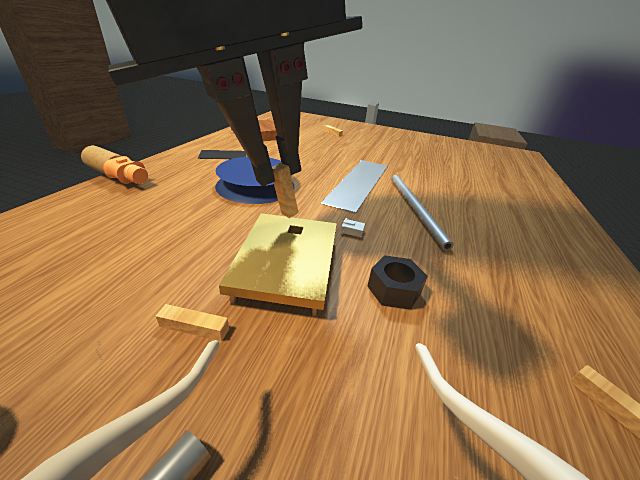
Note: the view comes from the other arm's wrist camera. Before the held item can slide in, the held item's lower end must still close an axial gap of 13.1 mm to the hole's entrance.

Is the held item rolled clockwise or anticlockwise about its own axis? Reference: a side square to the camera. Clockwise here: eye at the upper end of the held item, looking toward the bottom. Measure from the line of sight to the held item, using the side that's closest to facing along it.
Anticlockwise

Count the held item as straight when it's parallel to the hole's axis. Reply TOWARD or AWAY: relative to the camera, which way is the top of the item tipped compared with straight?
TOWARD

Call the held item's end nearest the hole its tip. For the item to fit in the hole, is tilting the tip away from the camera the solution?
No

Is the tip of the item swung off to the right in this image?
Yes.

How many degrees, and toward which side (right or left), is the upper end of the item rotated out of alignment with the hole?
12° to the left

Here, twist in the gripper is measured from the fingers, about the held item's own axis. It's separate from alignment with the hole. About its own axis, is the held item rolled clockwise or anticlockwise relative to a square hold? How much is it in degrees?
Hard to tell from this view: probably between 8° anticlockwise and 44° anticlockwise. A closer look or another angle would help.
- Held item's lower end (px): x=290, y=213
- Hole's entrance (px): x=295, y=229
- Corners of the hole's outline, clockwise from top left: x=290, y=225, x=303, y=227, x=300, y=234, x=287, y=232
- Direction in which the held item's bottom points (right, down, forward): [0.13, 0.75, 0.64]
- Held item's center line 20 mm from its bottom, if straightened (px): x=290, y=189
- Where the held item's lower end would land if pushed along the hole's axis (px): x=289, y=228
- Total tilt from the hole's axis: 13°
